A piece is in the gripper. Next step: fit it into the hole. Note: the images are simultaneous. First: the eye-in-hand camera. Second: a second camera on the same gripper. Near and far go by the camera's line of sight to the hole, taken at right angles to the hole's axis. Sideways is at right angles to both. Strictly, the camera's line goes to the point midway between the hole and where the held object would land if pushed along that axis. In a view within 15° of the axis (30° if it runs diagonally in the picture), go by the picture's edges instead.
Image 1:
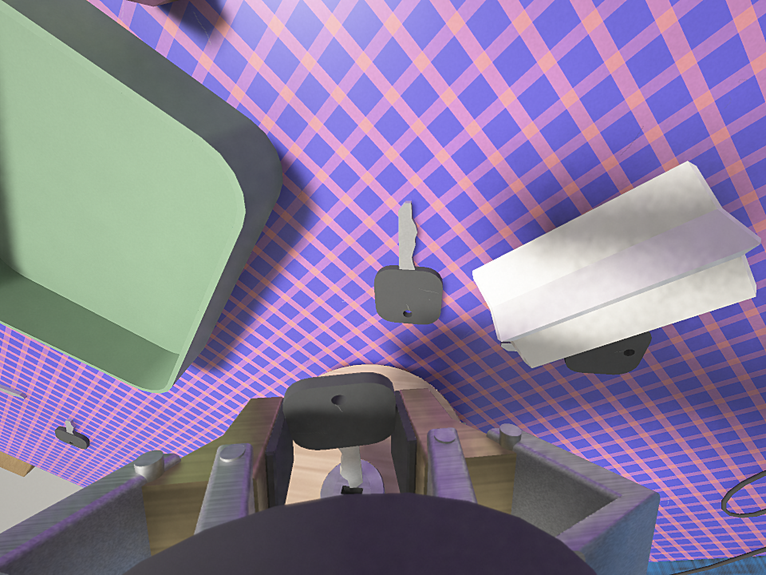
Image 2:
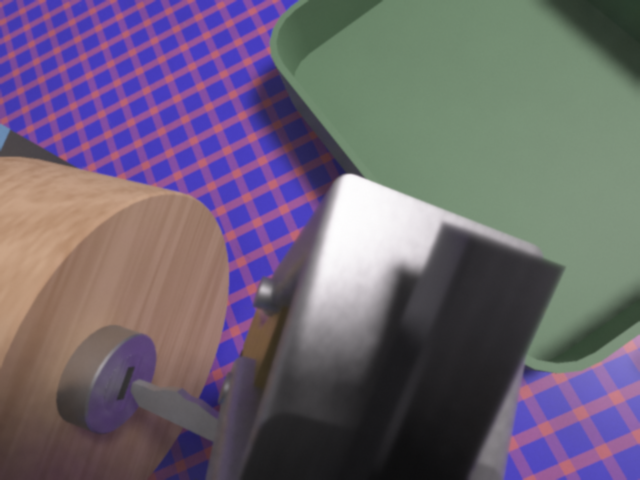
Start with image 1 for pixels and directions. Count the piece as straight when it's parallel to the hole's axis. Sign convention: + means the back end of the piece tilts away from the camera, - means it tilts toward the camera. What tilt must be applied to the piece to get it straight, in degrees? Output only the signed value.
+1.9
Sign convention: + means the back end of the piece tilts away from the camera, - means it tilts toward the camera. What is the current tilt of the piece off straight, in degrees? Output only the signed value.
-1.9
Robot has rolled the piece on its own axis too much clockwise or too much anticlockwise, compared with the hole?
anticlockwise
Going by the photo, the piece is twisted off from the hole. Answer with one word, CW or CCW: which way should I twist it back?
CW
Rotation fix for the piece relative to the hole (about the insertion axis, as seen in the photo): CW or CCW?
CW
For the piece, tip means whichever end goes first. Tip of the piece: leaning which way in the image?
Left
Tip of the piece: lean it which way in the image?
Right
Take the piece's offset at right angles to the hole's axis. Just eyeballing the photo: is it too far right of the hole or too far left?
It's too far right.
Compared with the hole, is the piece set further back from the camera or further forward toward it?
Further back
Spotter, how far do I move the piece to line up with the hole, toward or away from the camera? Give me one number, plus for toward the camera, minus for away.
+1 mm
